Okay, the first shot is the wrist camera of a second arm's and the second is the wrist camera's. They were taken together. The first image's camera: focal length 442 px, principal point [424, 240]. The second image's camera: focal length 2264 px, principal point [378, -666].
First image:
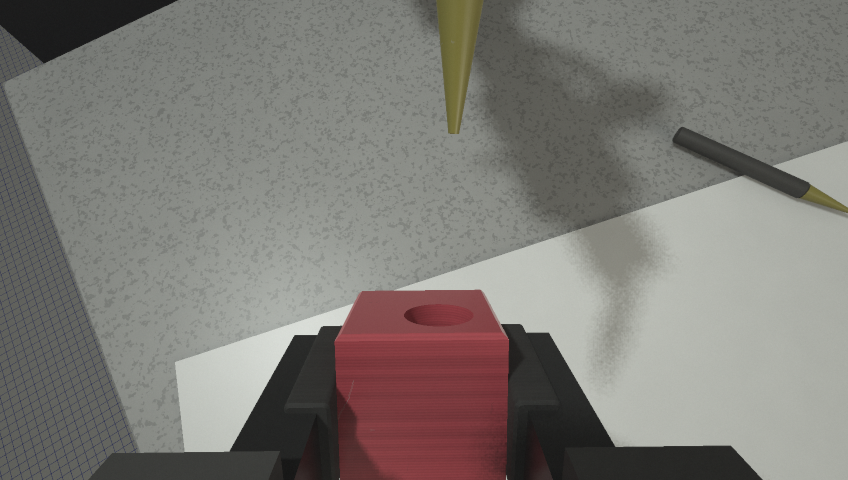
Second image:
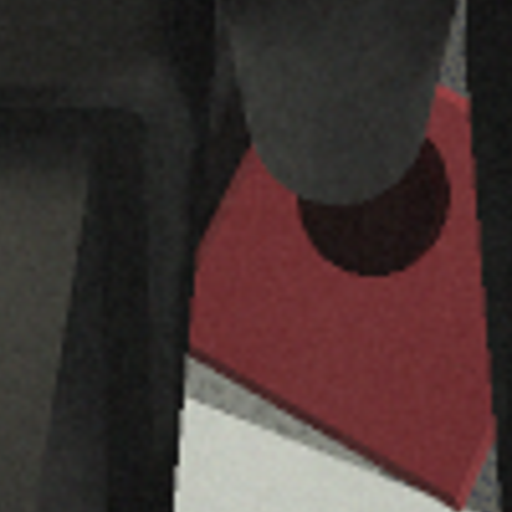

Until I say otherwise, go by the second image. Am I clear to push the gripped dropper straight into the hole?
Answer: Not yet. Swing the gripped dropper's tail end 5° toward the bottom of the picture, pivoting on its tip. Move the gripped dropper 3.2 mm to the right. Then slide it straight in.
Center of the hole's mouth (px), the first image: [438, 314]
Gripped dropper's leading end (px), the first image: [453, 133]
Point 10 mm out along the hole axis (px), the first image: [438, 261]
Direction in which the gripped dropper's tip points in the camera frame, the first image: [-0.03, 0.97, 0.22]
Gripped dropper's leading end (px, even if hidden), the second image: [336, 174]
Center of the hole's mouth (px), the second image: [373, 193]
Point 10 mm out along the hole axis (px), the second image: [375, 188]
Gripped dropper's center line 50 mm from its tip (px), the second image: [338, 42]
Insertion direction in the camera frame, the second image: [-0.02, 0.39, 0.92]
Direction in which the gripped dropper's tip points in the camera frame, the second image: [-0.02, 0.46, 0.89]
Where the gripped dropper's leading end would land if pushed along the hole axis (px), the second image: [335, 193]
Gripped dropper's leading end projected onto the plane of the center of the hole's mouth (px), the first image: [453, 311]

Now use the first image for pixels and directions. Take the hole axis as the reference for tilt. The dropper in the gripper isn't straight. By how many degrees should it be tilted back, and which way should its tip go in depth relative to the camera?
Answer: 4°, tip toward the camera

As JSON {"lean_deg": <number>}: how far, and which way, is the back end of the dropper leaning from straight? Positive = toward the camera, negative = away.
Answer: {"lean_deg": 4}
